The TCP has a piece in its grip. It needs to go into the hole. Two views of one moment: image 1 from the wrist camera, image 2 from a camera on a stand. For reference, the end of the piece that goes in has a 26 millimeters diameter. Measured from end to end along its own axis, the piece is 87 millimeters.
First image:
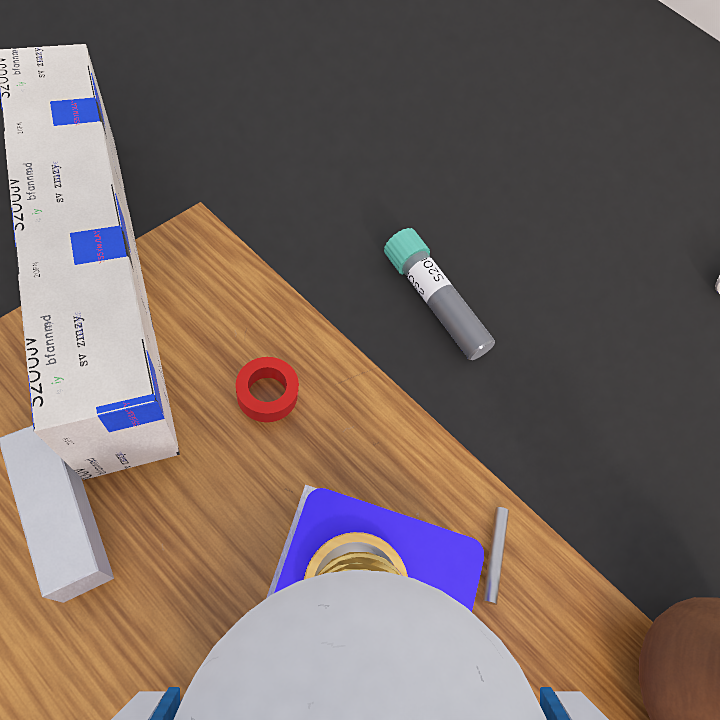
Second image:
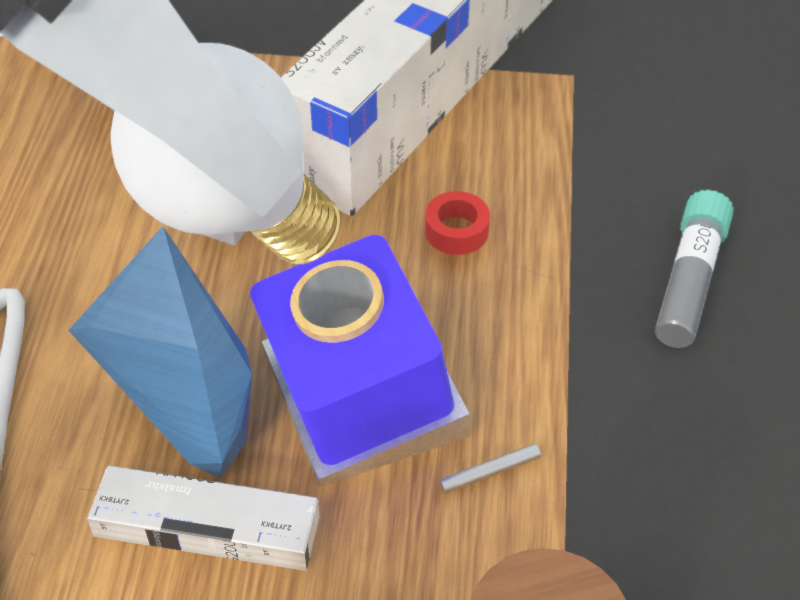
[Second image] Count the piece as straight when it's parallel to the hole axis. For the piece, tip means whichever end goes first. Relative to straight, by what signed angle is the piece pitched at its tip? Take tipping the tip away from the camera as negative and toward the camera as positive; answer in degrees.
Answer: -2°
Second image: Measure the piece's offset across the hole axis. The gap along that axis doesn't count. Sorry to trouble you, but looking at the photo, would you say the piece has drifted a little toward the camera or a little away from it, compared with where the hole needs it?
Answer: away
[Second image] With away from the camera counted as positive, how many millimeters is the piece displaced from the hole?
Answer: 1.9 mm
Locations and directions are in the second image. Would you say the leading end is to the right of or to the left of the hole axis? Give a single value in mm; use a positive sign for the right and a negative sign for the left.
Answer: -1.7
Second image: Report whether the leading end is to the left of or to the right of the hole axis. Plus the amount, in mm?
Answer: left, 1.7 mm
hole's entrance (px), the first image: x=356, y=588
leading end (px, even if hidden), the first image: x=359, y=601
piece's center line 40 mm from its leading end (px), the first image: x=359, y=698
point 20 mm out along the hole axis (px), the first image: x=363, y=593
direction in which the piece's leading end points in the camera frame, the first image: [0.00, 0.00, 1.00]
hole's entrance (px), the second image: x=335, y=296
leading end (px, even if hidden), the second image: x=308, y=231
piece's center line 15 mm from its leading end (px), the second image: x=285, y=210
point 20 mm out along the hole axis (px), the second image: x=324, y=262
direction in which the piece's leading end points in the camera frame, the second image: [0.44, 0.42, 0.79]
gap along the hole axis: 35.2 mm
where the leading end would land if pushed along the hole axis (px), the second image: x=330, y=293
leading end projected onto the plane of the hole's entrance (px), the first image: x=348, y=590
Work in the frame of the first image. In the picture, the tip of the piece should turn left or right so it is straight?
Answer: left
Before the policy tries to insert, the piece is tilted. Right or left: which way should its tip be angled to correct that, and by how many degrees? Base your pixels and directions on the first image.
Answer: Left, 5 degrees
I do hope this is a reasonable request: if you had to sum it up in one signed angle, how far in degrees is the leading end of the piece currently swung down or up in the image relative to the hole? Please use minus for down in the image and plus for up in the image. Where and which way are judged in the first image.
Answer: +18°
